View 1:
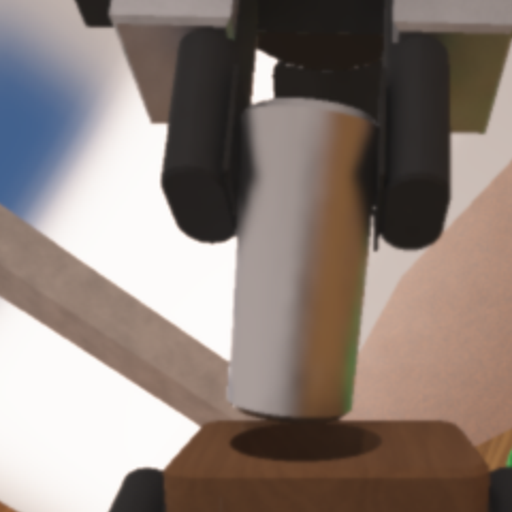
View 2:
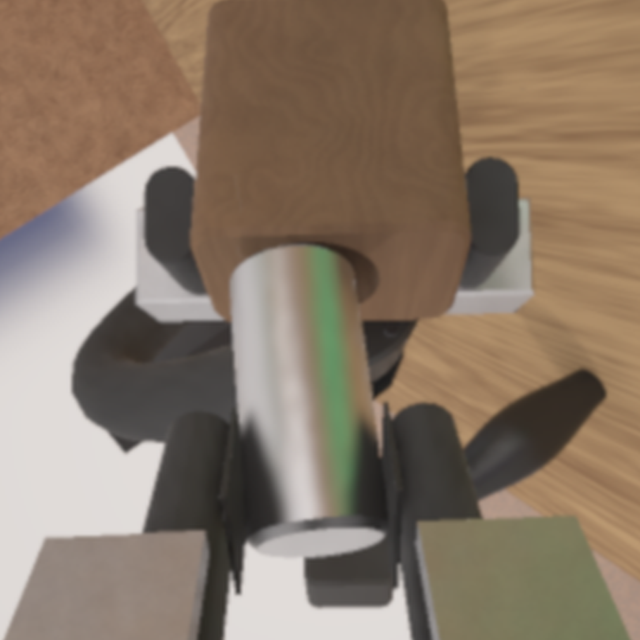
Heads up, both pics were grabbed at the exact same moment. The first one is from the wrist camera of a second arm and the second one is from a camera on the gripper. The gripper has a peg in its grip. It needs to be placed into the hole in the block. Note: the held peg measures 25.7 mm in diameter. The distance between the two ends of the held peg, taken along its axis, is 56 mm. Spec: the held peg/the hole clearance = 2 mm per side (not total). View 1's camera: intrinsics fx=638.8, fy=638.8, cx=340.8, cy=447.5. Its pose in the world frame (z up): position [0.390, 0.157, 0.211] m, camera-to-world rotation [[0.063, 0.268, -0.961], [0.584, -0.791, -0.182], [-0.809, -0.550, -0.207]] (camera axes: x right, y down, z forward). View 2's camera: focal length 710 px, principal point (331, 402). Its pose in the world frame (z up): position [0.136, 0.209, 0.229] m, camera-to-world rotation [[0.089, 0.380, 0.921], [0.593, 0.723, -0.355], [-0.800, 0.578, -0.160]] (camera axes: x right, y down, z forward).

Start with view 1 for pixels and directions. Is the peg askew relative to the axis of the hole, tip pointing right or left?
left

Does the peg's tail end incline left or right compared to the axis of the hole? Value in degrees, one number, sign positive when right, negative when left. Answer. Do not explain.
5.8

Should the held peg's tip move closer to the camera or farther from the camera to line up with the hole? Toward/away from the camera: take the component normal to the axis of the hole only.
closer

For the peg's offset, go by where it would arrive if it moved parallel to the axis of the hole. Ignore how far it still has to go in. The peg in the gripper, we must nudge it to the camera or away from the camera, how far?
To the camera, 8.8 mm.
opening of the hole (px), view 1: (306, 439)
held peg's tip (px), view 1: (289, 410)
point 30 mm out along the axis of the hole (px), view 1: (303, 281)
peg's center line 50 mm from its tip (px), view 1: (310, 148)
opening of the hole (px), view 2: (312, 281)
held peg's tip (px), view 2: (291, 276)
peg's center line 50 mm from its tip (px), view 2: (317, 512)
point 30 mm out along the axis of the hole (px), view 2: (312, 407)
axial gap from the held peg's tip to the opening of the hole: 4.1 mm
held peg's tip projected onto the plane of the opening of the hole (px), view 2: (291, 259)
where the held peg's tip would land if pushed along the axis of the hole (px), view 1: (289, 429)
